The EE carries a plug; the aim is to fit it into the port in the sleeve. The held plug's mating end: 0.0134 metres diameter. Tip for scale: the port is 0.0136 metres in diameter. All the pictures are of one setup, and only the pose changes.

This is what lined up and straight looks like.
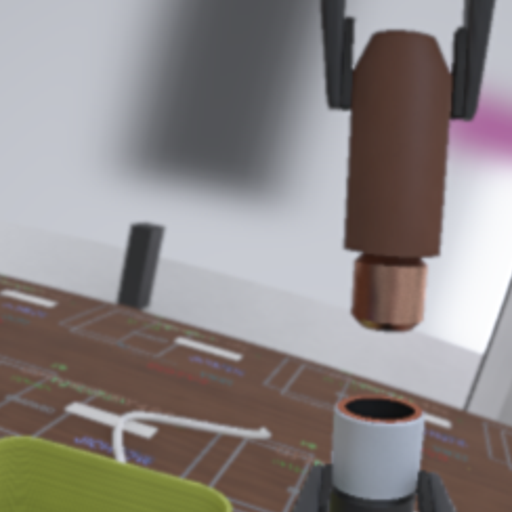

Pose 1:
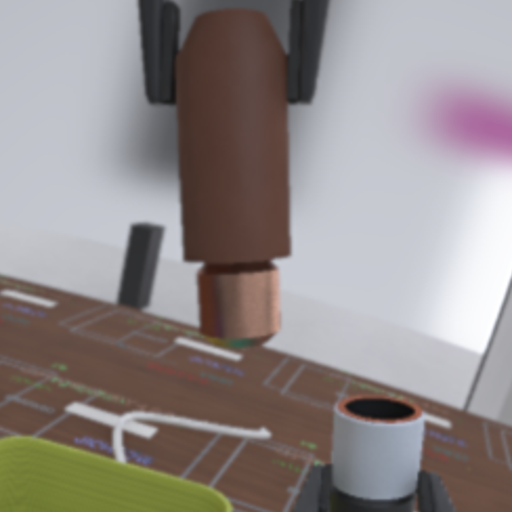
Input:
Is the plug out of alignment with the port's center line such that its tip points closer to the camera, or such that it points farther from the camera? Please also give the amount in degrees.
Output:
0 degrees

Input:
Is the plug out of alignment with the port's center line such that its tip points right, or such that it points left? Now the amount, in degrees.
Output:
3 degrees right

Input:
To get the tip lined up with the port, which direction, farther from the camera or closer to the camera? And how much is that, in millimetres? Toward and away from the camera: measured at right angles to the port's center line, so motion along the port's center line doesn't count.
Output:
13 mm farther

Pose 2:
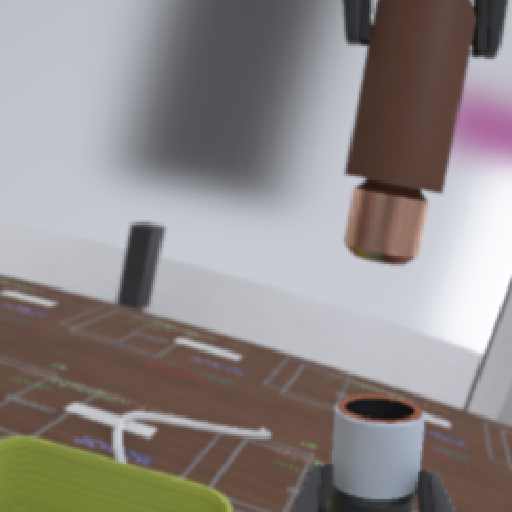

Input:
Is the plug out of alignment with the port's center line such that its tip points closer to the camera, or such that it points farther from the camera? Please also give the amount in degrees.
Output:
1 degree farther

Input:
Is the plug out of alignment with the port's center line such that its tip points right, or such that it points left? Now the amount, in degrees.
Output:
7 degrees left

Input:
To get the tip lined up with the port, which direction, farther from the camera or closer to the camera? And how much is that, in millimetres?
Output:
0 mm

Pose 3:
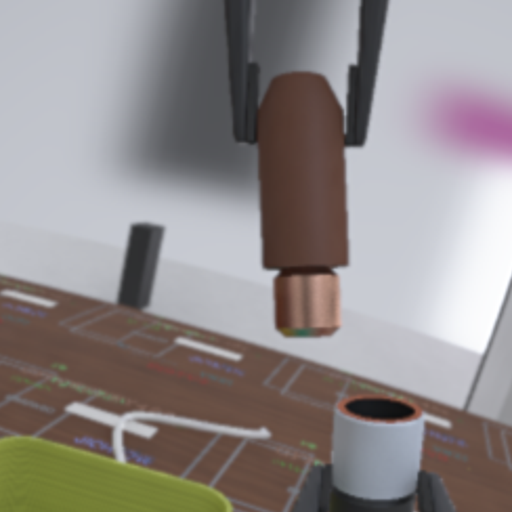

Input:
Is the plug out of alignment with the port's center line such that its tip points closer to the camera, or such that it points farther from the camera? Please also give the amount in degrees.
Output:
10 degrees closer

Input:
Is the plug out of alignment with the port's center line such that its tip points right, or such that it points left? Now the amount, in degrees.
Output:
5 degrees right

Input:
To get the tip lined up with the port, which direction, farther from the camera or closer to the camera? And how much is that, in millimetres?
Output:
10 mm closer

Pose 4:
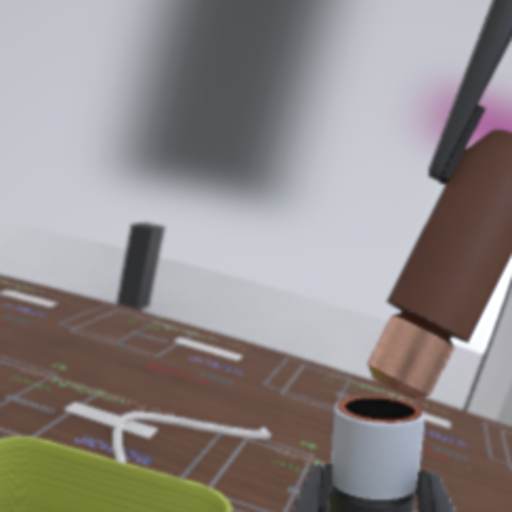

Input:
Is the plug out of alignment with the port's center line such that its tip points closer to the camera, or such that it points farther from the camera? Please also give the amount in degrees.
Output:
14 degrees closer

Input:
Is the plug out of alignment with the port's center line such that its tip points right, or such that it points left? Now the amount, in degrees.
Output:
22 degrees left

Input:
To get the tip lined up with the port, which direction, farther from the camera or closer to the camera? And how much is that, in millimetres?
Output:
1 mm farther

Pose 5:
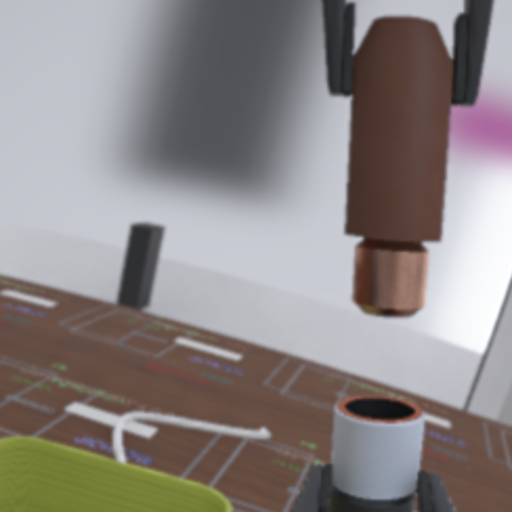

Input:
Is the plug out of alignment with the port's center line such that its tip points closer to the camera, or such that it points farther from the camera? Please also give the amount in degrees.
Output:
0 degrees

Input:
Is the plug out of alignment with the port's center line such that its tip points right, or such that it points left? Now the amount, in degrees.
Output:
0 degrees

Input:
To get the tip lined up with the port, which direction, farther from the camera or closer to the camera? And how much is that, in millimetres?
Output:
0 mm

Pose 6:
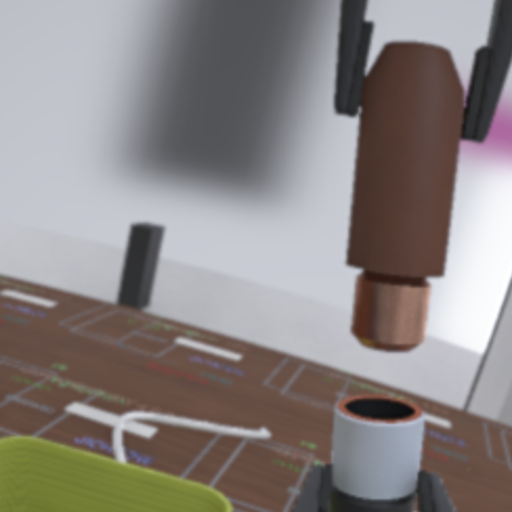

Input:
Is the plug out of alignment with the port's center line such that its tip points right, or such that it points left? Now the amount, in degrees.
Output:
2 degrees left

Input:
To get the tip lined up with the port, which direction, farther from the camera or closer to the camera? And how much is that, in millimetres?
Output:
4 mm farther

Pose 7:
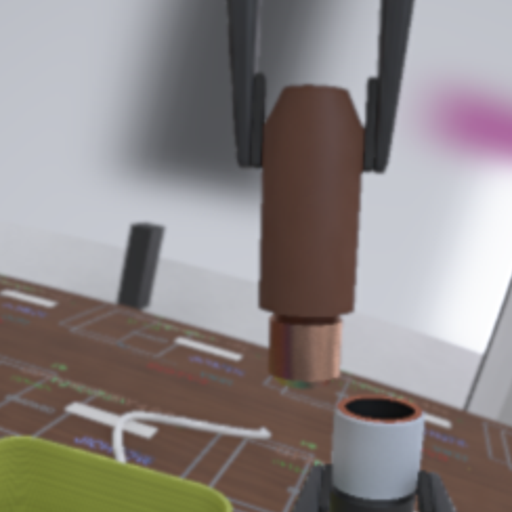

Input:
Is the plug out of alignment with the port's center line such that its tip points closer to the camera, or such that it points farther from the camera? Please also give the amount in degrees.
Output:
0 degrees

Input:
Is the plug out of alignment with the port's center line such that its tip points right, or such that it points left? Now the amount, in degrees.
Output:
0 degrees

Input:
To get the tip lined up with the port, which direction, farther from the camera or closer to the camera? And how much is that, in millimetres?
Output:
1 mm farther
